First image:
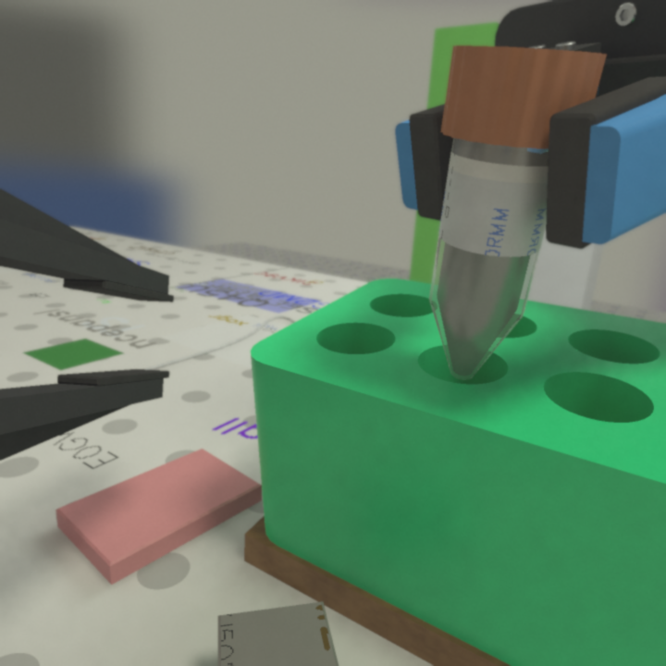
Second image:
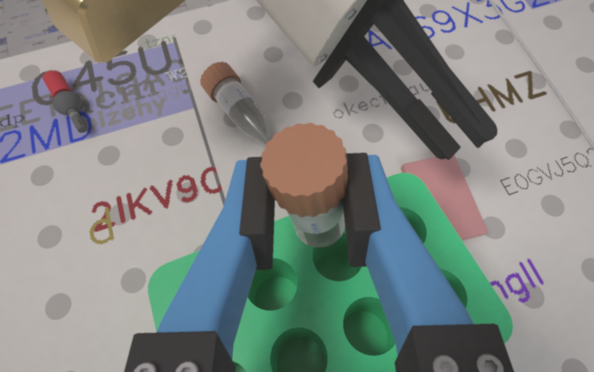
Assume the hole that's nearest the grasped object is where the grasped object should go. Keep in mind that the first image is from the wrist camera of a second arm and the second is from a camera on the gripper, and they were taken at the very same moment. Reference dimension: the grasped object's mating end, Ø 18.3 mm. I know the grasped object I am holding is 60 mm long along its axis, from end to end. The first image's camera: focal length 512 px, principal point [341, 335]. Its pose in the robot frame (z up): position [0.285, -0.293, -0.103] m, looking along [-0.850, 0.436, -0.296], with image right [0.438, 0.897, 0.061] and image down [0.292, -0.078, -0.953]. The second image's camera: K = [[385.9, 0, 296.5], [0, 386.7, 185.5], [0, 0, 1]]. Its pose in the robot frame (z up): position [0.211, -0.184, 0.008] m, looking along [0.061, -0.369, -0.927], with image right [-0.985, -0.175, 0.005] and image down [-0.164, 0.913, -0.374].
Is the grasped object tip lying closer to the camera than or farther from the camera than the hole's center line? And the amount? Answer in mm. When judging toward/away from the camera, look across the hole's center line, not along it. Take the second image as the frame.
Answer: Farther, 5.5 mm
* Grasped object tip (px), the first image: [461, 374]
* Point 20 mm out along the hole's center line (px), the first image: [470, 278]
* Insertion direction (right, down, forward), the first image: [0.01, 0.92, 0.40]
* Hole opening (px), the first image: [462, 362]
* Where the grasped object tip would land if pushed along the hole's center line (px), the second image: [323, 240]
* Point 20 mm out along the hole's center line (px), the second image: [340, 237]
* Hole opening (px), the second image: [337, 255]
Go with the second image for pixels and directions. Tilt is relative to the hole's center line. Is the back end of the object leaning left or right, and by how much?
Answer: Left, 6.3°
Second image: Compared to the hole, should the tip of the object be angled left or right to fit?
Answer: Left.
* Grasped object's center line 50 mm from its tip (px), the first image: [513, 119]
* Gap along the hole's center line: 1.4 mm
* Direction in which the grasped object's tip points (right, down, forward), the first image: [-0.06, 0.88, 0.48]
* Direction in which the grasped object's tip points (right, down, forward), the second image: [0.15, 0.48, 0.87]
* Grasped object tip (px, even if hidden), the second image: [323, 239]
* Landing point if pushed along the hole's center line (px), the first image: [461, 379]
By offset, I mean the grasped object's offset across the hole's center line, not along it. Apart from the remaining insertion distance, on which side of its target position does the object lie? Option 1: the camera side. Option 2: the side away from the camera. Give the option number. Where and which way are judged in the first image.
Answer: 1
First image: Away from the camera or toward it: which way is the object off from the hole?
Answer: toward
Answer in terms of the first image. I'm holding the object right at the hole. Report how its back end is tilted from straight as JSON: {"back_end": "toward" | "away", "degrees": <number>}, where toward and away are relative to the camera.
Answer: {"back_end": "toward", "degrees": 4.1}
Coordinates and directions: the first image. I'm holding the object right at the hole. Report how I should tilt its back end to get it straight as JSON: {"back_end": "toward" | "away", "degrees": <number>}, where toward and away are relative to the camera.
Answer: {"back_end": "away", "degrees": 4.1}
